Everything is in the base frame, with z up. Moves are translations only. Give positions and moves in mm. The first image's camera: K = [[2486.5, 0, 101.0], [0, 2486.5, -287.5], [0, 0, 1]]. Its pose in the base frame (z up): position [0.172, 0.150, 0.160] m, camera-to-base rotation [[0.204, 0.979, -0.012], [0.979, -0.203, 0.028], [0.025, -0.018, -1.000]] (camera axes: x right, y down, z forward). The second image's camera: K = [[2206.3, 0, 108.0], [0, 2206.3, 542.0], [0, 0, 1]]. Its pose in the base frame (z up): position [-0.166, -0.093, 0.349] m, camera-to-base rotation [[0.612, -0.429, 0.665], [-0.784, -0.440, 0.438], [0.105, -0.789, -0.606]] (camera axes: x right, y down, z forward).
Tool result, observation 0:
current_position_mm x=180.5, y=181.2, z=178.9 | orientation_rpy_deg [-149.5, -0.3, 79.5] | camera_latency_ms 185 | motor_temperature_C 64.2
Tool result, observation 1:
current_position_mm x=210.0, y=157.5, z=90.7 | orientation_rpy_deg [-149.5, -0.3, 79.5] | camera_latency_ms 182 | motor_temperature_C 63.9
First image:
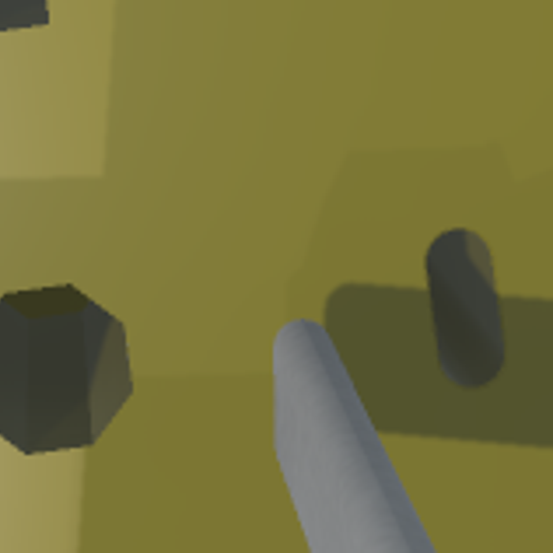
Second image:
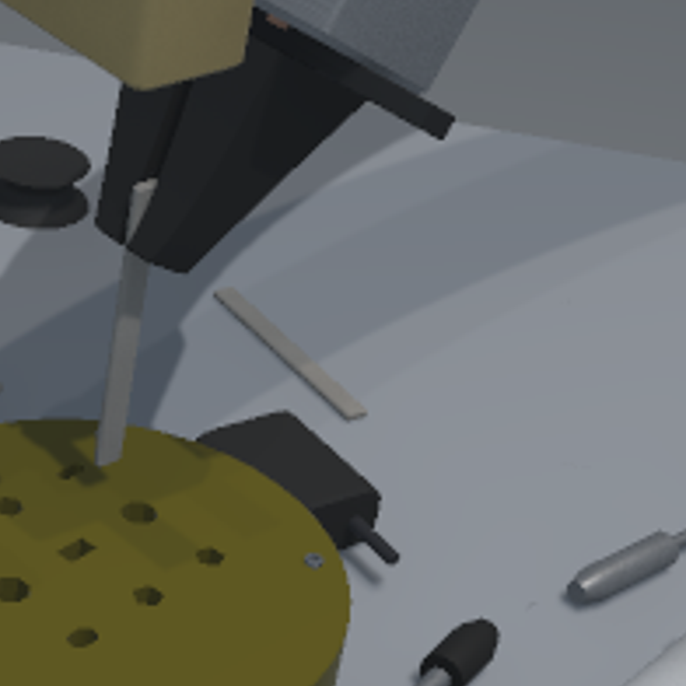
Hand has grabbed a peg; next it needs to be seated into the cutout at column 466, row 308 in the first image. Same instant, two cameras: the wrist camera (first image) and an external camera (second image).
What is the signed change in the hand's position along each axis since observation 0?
x=29.5, y=-23.7, z=-88.2
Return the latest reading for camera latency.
182 ms
